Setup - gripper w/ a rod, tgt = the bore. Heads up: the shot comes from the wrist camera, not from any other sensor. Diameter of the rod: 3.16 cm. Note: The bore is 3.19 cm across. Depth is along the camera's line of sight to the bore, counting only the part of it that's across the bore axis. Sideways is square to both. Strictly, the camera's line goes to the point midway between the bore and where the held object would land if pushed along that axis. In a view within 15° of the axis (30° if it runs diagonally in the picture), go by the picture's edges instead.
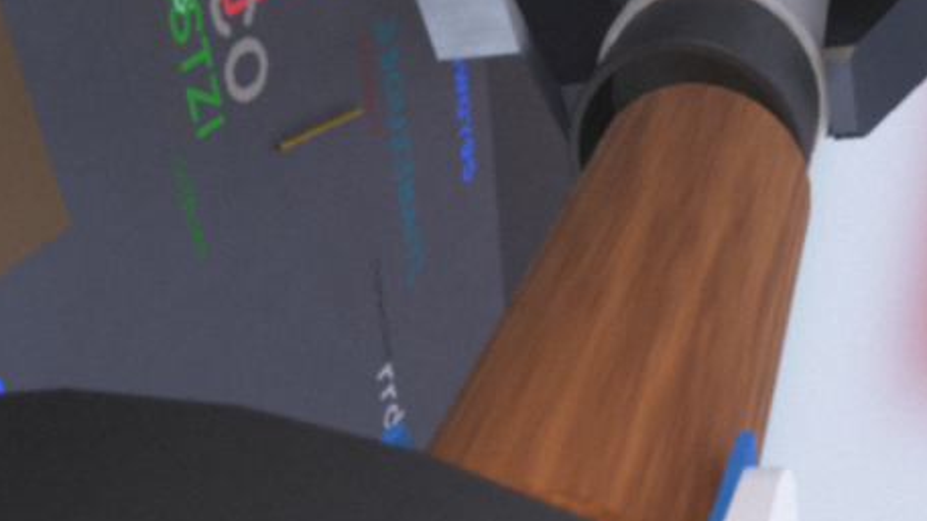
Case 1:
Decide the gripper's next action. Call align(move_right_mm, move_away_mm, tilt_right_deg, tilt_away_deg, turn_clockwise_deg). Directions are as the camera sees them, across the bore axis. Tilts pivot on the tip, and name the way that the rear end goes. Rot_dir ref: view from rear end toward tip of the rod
align(-3.8, -0.9, 0, 0, 0)

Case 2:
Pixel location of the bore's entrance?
(686, 163)

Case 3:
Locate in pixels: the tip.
(702, 194)

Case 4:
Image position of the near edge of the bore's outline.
(726, 62)

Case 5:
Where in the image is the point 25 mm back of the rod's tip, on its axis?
(671, 276)

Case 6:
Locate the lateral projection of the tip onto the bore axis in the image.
(679, 177)

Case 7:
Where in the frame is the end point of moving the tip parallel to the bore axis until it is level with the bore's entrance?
(707, 179)
